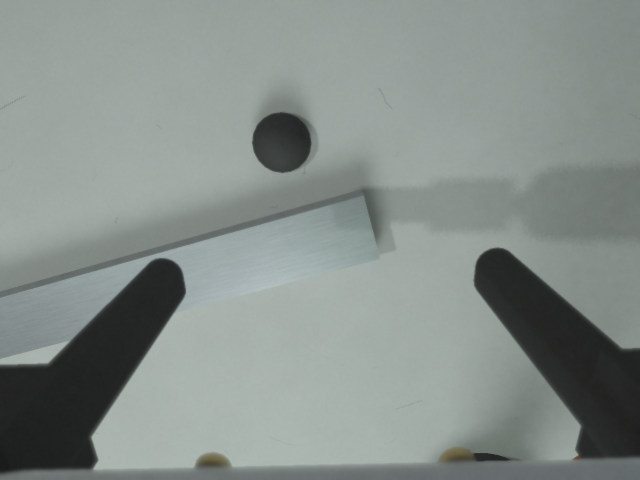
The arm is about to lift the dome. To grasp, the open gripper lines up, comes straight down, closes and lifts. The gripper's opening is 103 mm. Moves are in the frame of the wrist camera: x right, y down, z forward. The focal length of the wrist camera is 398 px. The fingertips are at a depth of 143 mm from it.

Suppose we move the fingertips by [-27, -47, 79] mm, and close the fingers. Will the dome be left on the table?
Yes.

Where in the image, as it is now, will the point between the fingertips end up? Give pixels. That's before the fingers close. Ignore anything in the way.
[277, 178]
